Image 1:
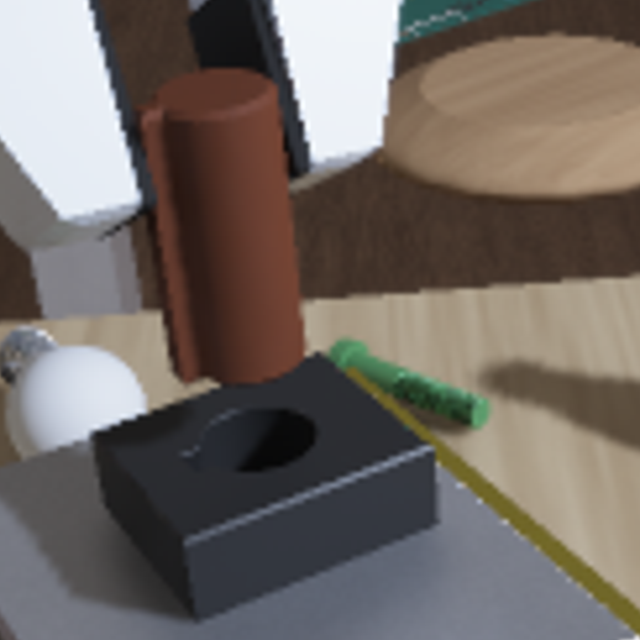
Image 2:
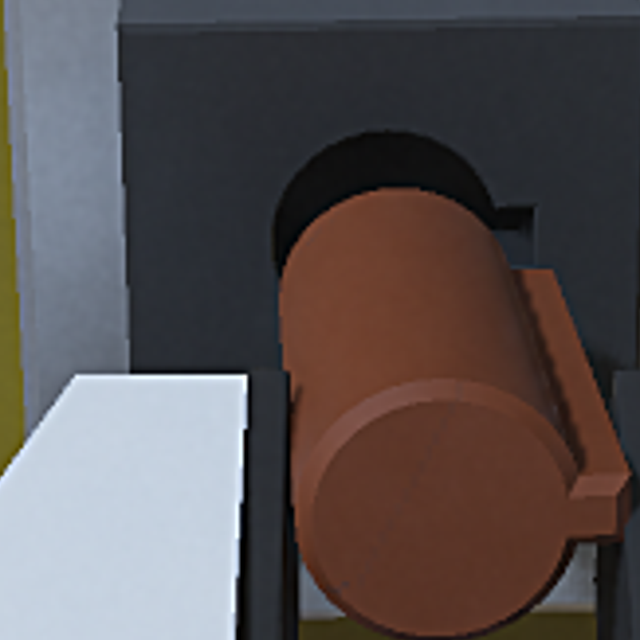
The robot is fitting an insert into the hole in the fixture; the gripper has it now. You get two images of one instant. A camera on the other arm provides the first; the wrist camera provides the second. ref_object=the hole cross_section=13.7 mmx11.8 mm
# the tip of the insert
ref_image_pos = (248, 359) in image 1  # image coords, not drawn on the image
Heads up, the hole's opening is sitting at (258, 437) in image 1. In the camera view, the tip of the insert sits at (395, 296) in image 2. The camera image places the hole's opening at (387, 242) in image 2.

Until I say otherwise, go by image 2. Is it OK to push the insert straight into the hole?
Yes. It's lined up and straight, so slide it straight in.
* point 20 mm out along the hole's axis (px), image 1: (234, 261)
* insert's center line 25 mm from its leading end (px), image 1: (216, 119)
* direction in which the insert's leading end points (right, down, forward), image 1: [0.07, 0.83, 0.55]
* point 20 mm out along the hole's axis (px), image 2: (413, 373)
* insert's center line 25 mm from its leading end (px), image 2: (435, 492)
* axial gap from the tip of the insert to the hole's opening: 9.2 mm
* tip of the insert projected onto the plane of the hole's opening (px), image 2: (384, 240)
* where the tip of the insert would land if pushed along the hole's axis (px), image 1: (259, 437)
